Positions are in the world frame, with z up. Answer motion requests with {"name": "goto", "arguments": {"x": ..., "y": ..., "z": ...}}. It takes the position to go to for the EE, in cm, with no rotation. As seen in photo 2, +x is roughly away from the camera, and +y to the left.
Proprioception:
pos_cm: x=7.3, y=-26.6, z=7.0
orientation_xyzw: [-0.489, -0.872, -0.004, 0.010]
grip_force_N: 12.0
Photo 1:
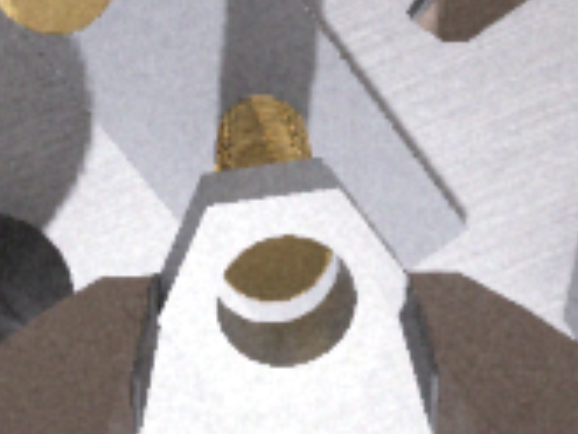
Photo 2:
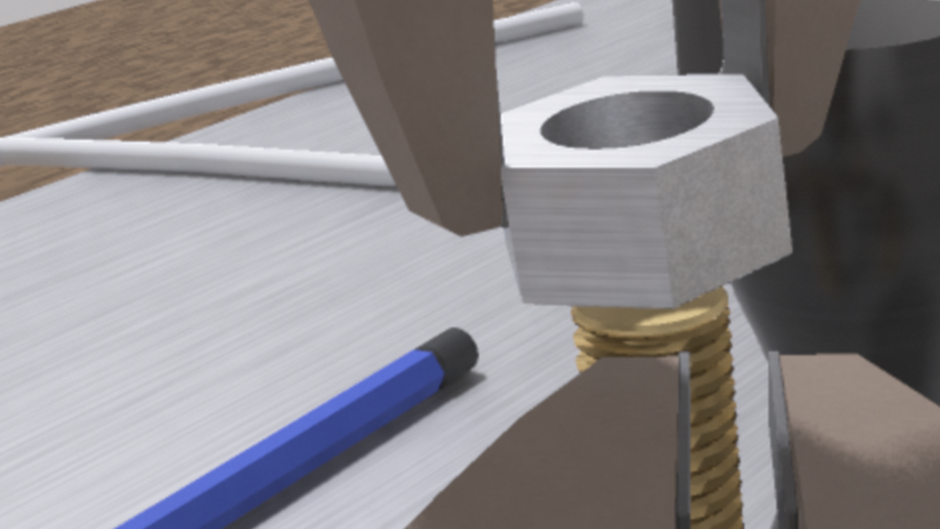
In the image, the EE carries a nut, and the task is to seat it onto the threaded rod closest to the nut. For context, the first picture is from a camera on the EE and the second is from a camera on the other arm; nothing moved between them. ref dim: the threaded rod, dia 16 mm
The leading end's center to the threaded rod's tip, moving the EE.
{"name": "goto", "arguments": {"x": 7.3, "y": -26.6, "z": 6.5}}

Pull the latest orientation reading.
[-0.489, -0.872, -0.004, 0.010]
